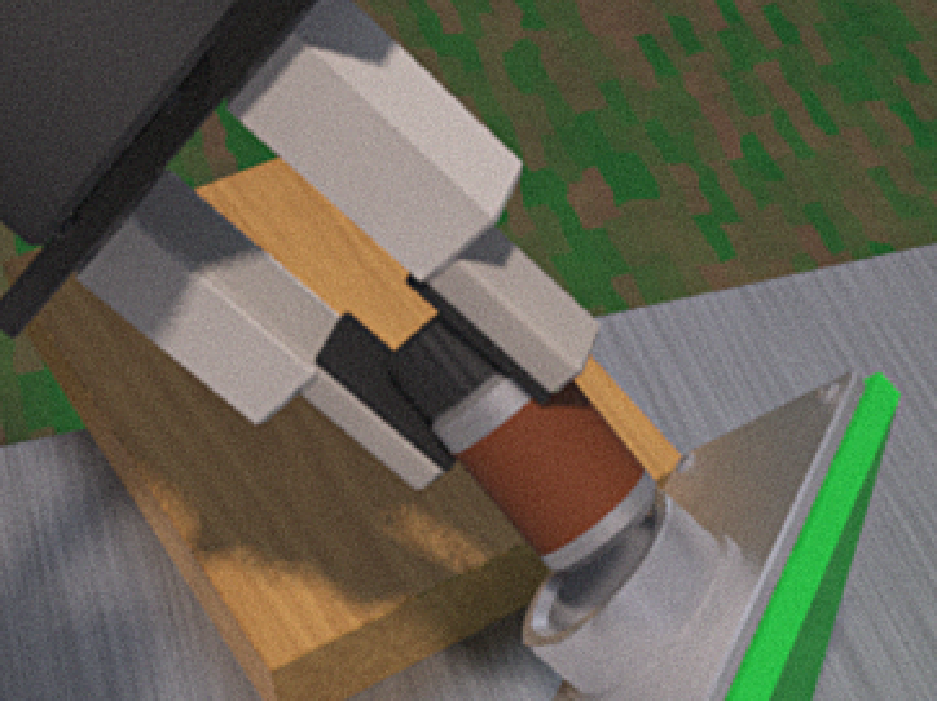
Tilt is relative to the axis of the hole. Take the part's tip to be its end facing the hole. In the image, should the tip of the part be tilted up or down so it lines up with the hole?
up

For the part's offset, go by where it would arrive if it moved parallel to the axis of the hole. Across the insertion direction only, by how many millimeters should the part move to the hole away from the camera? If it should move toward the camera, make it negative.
+2.9 mm

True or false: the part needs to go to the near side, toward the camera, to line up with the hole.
False

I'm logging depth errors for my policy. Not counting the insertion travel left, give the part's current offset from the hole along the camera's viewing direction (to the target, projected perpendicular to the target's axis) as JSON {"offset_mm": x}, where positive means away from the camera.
{"offset_mm": -2.9}

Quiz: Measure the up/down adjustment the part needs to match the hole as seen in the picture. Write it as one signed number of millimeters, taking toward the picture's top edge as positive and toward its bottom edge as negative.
-6.3 mm

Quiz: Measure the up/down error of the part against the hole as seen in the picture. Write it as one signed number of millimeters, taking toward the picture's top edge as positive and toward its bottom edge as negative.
+6.3 mm

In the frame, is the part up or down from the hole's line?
It's up from the line in the frame.

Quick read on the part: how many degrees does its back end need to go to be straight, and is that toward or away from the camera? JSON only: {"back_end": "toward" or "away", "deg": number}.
{"back_end": "toward", "deg": 5.5}
